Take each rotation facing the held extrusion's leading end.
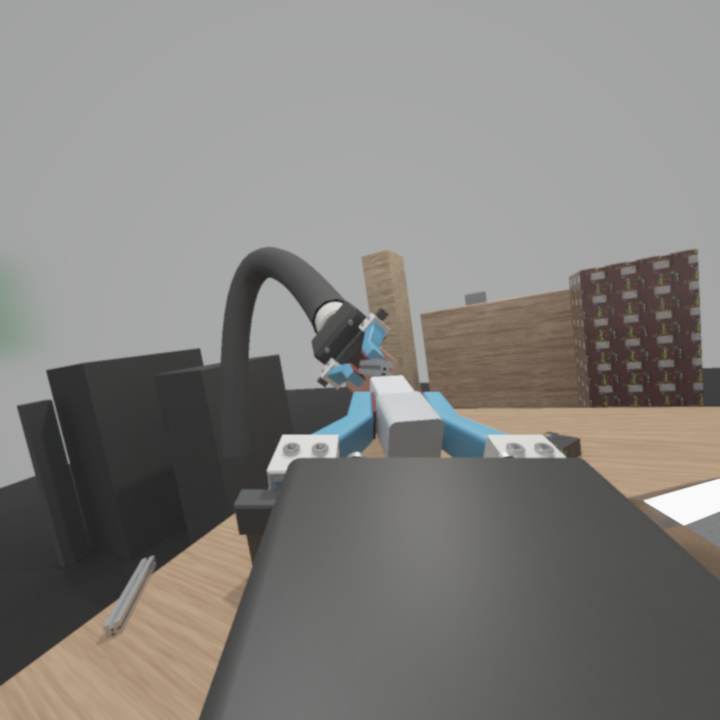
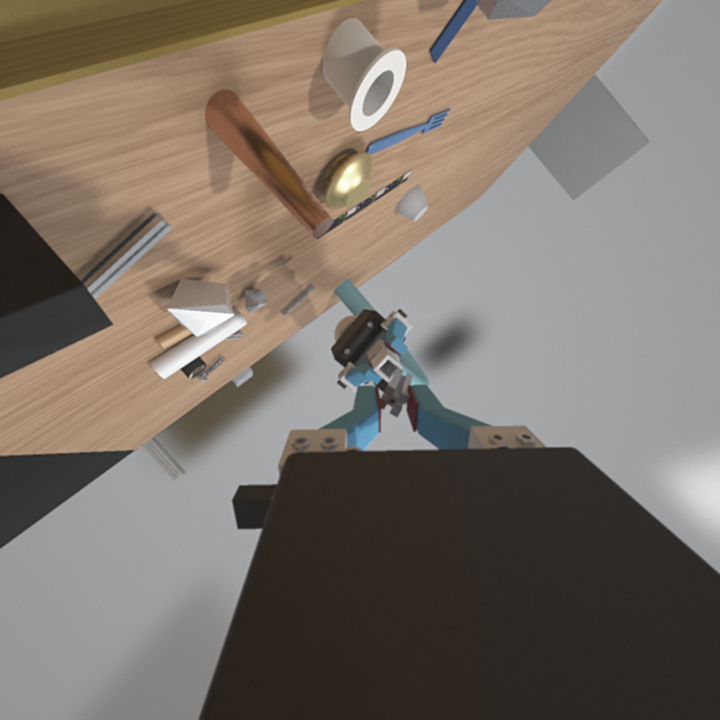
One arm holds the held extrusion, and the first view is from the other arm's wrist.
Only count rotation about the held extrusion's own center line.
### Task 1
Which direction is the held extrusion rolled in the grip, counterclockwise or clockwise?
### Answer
counterclockwise
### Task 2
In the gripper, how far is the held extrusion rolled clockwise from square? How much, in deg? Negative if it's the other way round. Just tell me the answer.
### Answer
-29
